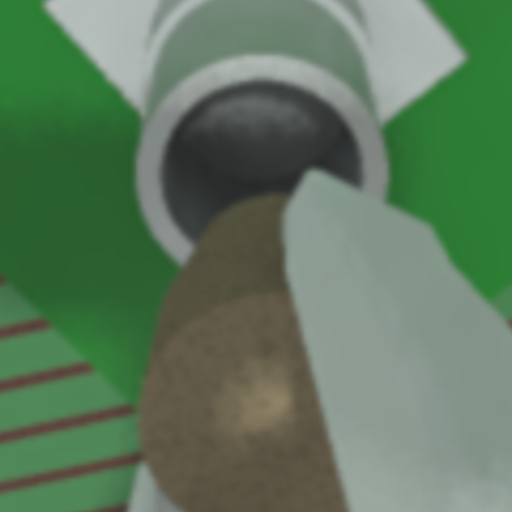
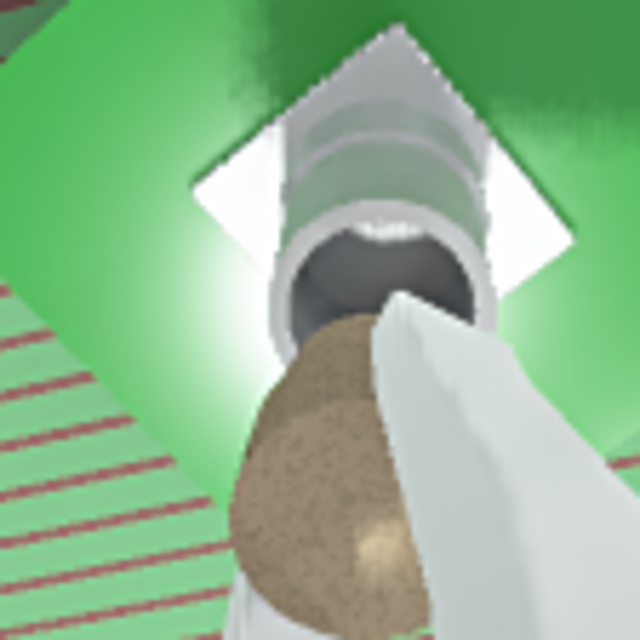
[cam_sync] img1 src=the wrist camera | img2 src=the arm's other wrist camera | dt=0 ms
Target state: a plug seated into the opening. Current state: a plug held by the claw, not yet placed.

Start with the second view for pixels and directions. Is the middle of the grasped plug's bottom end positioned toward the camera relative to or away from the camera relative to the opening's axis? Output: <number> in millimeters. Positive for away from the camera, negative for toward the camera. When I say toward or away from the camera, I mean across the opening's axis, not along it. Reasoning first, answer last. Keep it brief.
The second view: leading end at [368, 390], opening at [381, 311]
The first view: leading end at [277, 275], opening at [262, 177]
Let g be the gap along the axis, d the offset away from the second view's camera, and s the offset to the right in the second view
s ≈ -1.9 mm
In the second view it looks 11.8 mm out along the axis: 0.34 g + 0.94 d + 0.01 s = 11.8
In the first view it looks 13.6 mm out along the axis: 0.35 g - 0.94 d - 0.03 s = 13.6
Solving: g = 36.8 mm, d = -0.7 mm
Answer: -0.7

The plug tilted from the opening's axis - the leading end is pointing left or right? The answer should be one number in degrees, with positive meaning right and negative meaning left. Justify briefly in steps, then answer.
Leading end at [368, 390]
30 mm back along its center line: [366, 481]
If it were straight, that would be at [366, 481]
The difference has a component of 0.0 px right
At about 7.67 px/mm, that's 0.0 / 7.67 = 0.0 mm
Its tail end leans asin(0.0 / 30) = 0° that way
Answer: 0
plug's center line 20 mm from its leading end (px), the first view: [280, 339]
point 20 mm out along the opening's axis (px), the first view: [263, 225]
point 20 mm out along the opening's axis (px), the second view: [381, 355]
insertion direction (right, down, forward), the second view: [0.00, -0.43, 0.90]
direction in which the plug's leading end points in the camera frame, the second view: [0.00, -0.43, 0.90]
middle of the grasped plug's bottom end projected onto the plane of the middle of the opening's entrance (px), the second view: [370, 307]
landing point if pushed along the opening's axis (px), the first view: [274, 182]
